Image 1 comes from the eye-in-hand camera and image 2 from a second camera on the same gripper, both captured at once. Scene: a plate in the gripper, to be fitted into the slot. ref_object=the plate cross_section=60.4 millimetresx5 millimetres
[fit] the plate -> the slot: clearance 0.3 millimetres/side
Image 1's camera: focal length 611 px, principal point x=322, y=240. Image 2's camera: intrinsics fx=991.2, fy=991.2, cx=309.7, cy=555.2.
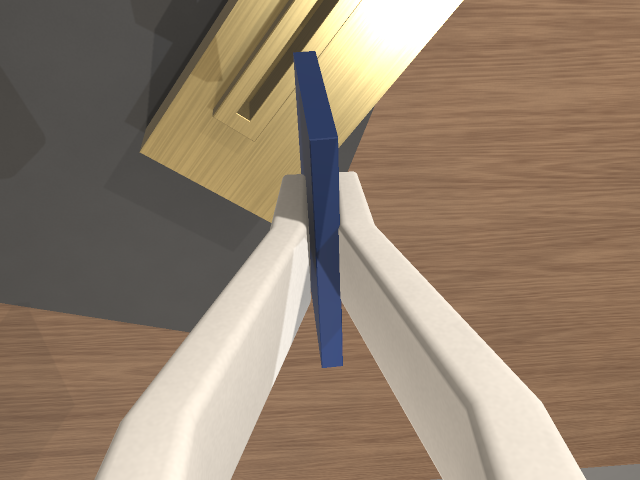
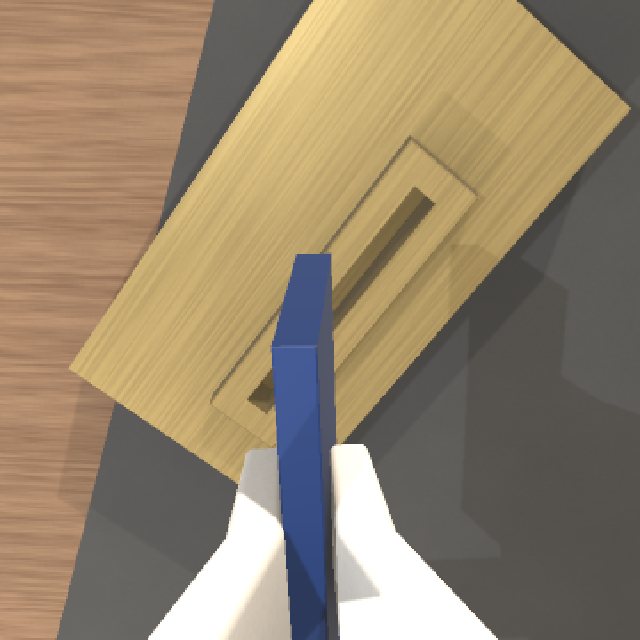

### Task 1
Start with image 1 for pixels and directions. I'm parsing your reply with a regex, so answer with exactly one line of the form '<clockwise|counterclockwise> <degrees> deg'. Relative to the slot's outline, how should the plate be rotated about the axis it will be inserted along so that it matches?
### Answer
clockwise 39 deg
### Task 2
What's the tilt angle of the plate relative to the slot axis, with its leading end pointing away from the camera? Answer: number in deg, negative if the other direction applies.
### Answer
-1
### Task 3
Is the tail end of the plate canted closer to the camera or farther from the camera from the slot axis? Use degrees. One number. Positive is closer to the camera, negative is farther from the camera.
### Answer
-1
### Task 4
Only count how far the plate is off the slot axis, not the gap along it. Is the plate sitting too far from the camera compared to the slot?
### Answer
Yes
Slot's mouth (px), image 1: x=290, y=51
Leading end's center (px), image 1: x=310, y=167
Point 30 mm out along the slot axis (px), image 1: x=296, y=87
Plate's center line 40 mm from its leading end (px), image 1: x=328, y=270
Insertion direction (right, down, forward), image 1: [-0.10, -0.61, 0.79]
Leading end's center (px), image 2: x=320, y=448
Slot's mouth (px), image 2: x=335, y=307
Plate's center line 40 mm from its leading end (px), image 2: x=305, y=583
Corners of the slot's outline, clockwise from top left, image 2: x=414, y=186, x=435, y=204, x=266, y=414, x=247, y=400
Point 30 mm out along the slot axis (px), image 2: x=332, y=353
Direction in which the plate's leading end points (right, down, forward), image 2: [0.06, -0.51, 0.86]
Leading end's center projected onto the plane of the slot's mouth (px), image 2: x=333, y=302
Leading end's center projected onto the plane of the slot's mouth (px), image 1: x=292, y=55
